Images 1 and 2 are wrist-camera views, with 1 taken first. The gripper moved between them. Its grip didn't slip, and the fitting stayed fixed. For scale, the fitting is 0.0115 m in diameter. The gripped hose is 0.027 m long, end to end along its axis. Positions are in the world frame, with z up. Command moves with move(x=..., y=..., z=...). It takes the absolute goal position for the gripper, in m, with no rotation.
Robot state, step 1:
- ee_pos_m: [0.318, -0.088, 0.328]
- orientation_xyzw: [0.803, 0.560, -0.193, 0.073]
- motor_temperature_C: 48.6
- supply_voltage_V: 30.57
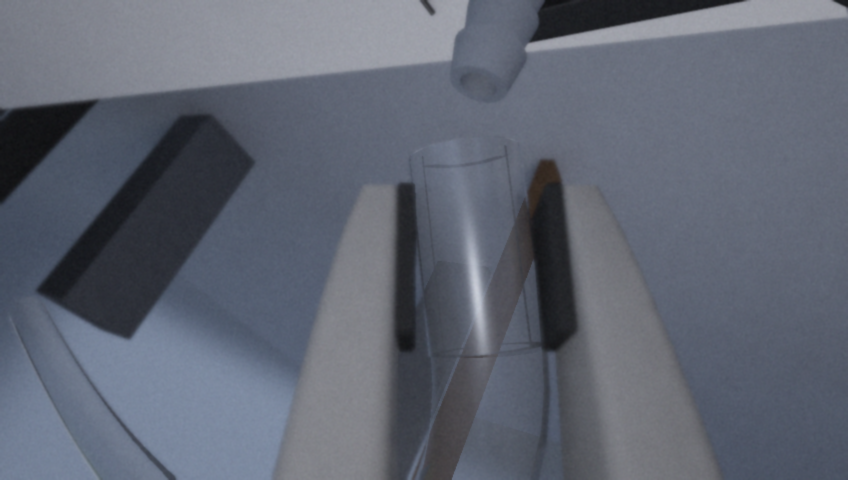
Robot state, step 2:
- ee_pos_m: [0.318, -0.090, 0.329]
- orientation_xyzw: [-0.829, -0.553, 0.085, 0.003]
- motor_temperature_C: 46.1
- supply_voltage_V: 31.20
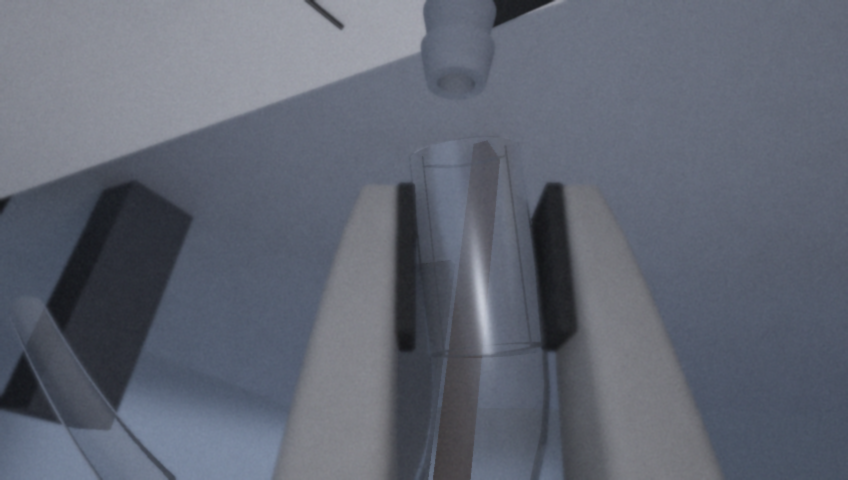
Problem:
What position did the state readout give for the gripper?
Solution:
[0.318, -0.090, 0.329]
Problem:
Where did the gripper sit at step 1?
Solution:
[0.318, -0.088, 0.328]
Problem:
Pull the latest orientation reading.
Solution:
[-0.829, -0.553, 0.085, 0.003]
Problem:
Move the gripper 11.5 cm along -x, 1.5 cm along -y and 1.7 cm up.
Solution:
move(x=0.203, y=-0.105, z=0.346)
